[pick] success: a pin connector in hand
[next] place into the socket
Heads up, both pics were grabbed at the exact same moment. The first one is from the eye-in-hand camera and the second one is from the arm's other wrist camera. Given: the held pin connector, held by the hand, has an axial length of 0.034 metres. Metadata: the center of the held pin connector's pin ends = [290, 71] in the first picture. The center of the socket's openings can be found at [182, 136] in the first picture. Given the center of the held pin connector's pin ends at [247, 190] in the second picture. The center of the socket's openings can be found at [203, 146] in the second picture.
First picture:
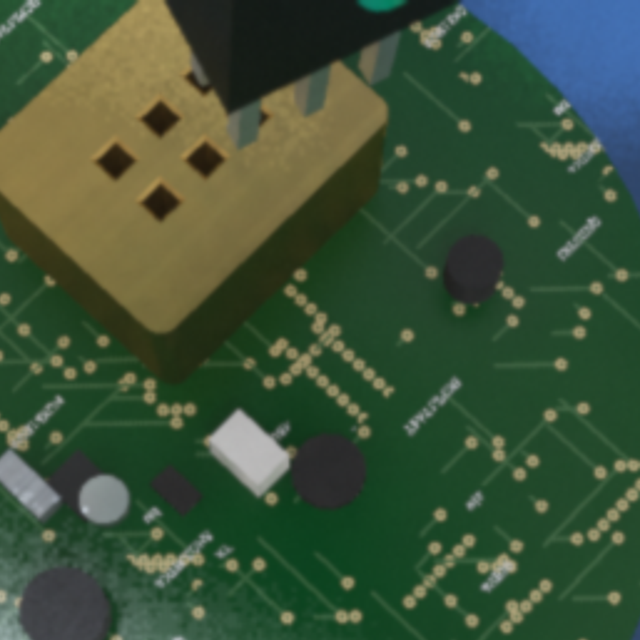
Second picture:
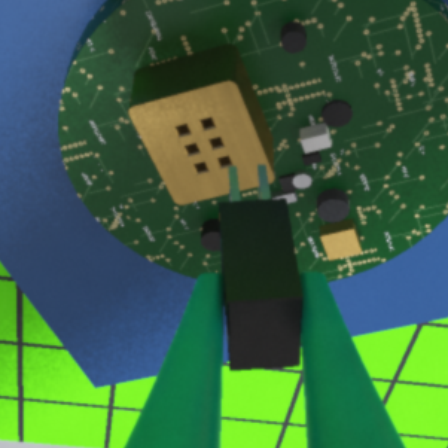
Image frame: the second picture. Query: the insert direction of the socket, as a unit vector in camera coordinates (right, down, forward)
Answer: [0.00, -0.70, 0.72]
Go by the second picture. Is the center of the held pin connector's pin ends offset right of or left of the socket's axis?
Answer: right
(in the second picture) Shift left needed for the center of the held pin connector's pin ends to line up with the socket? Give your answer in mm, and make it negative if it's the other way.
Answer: 8
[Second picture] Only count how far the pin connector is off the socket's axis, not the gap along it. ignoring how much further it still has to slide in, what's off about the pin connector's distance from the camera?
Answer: it's too close
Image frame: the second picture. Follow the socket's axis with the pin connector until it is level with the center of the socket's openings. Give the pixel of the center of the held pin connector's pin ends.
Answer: [247, 125]
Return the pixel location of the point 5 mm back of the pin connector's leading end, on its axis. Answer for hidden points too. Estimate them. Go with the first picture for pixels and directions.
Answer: [295, 34]
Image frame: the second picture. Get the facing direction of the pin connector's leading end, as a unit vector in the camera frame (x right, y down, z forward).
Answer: [-0.07, -0.67, 0.74]
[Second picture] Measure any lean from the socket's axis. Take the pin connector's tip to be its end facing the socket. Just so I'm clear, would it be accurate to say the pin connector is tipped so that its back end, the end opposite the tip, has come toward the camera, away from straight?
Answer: Yes
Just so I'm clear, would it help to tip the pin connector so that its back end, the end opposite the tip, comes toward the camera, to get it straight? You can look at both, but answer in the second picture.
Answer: No
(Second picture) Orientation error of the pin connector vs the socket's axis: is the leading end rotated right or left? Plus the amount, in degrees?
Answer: 4° left
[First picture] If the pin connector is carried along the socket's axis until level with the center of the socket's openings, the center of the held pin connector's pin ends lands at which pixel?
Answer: [291, 195]
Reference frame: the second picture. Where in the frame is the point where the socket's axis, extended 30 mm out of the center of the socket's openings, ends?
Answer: [198, 257]
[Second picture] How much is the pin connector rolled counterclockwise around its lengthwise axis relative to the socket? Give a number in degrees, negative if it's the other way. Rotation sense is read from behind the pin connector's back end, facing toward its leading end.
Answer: -17
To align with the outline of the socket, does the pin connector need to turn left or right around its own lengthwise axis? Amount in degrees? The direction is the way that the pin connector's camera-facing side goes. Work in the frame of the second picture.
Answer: 17° left
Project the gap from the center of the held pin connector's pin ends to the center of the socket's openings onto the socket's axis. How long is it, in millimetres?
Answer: 19 mm
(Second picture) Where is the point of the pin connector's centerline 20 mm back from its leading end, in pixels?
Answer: [257, 270]
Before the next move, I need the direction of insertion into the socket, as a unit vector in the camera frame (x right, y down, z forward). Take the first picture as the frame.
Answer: [0.00, 0.18, 0.98]
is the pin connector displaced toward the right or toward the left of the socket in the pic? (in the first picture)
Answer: toward the right
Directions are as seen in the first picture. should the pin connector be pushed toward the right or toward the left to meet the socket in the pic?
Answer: toward the left
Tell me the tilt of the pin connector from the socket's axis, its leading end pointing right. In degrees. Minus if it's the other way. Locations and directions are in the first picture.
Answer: -3
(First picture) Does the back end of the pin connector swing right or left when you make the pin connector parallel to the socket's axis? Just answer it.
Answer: left
